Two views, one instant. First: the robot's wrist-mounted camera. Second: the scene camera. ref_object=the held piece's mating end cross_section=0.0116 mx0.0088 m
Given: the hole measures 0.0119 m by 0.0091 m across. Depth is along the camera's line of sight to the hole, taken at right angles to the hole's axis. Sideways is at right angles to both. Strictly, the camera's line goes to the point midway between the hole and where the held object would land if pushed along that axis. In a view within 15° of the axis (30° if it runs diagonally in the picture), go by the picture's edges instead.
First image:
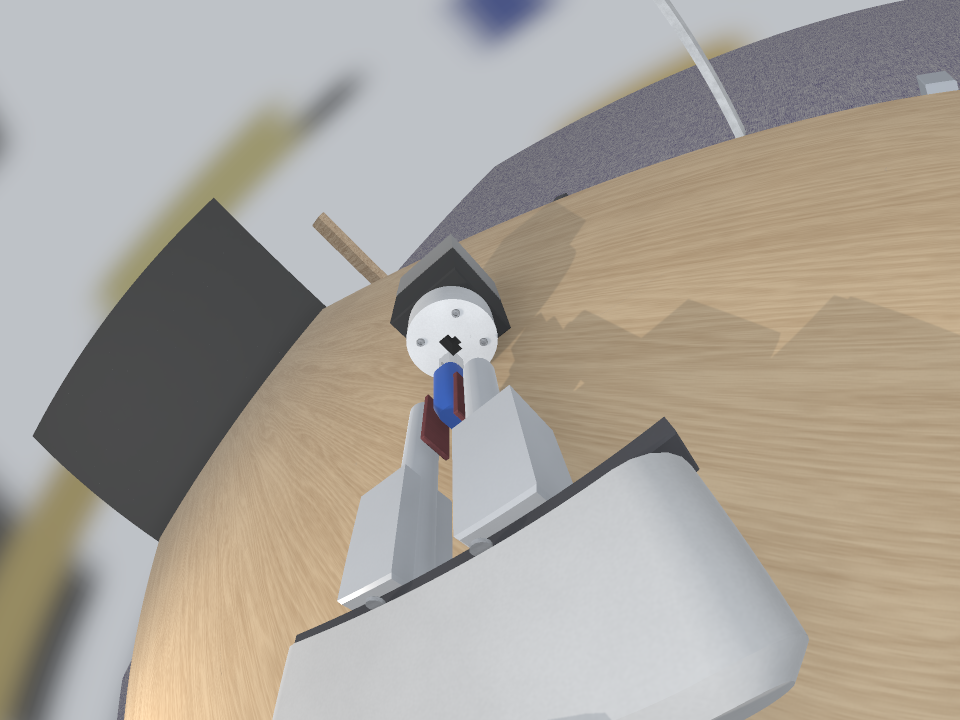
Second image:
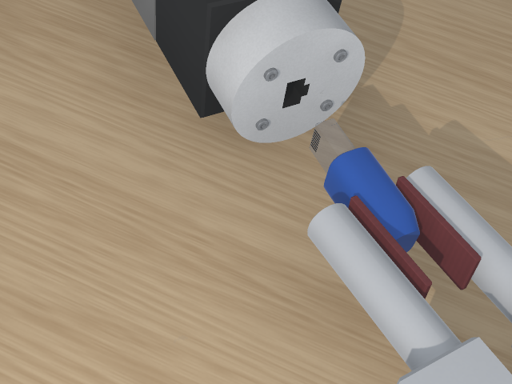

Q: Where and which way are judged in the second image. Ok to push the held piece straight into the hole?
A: Yes. It's lined up and straight, so push it straight in.
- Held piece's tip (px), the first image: (451, 362)
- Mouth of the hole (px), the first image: (450, 345)
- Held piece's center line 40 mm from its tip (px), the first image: (455, 409)
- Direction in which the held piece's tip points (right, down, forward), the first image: [-0.10, -0.49, 0.87]
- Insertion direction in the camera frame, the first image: [-0.09, -0.49, 0.86]
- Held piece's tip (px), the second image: (320, 132)
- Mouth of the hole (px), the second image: (293, 93)
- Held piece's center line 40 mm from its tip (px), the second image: (390, 231)
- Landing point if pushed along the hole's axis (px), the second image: (293, 93)
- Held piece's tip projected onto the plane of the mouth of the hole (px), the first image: (450, 345)
